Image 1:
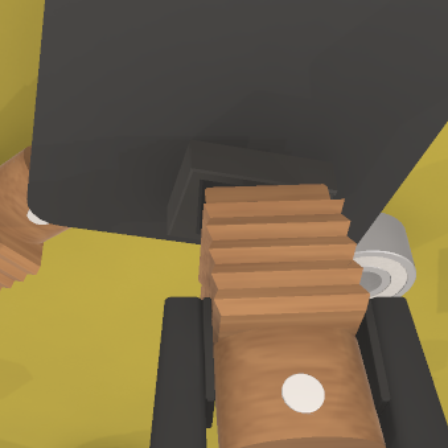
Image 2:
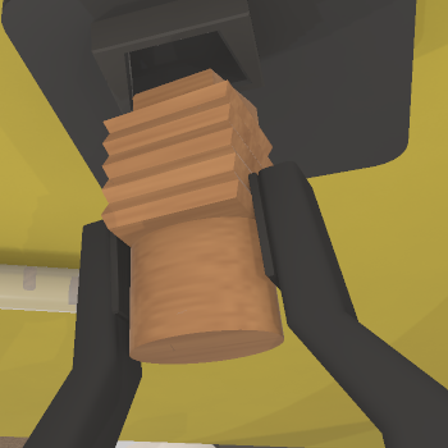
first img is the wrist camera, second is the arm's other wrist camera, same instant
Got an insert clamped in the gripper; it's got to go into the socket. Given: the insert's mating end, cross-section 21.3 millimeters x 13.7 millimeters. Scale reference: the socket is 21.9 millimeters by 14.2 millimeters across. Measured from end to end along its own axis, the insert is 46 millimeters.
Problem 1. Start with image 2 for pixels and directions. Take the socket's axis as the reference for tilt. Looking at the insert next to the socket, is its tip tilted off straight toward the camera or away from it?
Its tip is tilted off toward the camera.
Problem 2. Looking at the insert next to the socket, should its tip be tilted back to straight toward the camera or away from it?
Its tip should be tilted back away from the camera.
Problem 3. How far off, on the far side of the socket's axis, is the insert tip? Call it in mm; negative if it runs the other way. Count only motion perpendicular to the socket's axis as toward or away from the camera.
5.3
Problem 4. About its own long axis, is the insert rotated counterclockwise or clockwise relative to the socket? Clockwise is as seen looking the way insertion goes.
counterclockwise
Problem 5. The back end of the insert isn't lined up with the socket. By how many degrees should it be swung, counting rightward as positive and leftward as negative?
+2°
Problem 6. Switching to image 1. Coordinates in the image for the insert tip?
(260, 210)
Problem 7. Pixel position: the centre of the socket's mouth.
(249, 215)
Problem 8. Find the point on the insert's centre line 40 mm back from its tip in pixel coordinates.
(296, 417)
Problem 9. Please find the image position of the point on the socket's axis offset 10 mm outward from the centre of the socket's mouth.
(253, 258)
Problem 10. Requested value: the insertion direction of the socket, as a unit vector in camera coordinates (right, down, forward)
[0.00, -0.80, 0.60]
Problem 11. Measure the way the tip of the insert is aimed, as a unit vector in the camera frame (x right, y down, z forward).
[-0.05, -0.79, 0.61]
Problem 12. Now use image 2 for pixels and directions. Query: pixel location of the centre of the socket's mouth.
(180, 70)
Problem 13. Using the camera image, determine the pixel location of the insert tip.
(187, 101)
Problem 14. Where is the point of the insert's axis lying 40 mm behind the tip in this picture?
(201, 310)
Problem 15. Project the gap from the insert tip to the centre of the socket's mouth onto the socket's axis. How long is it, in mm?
3.0 mm
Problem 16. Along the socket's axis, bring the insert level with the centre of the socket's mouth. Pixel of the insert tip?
(185, 89)
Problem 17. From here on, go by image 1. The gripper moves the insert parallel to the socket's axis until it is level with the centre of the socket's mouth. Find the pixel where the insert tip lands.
(259, 197)
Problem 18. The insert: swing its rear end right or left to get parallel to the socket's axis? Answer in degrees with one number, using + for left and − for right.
3
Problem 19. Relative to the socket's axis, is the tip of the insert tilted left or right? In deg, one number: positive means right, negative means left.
-3
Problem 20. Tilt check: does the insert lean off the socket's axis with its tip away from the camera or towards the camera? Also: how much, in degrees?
0°
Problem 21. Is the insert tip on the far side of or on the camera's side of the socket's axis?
camera's side
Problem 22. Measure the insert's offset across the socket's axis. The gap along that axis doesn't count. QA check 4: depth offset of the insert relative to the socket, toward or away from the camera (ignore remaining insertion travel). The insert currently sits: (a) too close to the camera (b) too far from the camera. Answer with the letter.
a
